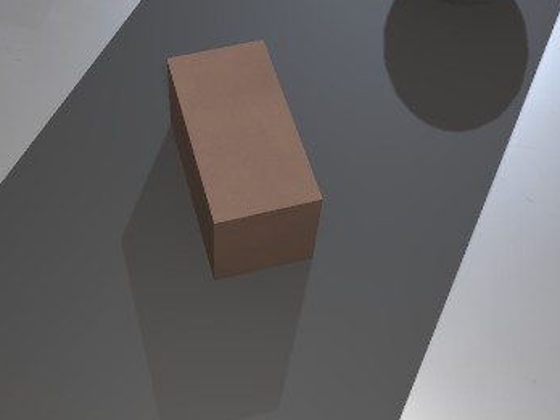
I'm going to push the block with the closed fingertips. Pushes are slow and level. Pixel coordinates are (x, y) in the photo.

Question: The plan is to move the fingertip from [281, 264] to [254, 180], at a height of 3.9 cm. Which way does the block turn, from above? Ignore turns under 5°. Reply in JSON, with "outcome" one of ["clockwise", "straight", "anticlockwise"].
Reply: {"outcome": "straight"}
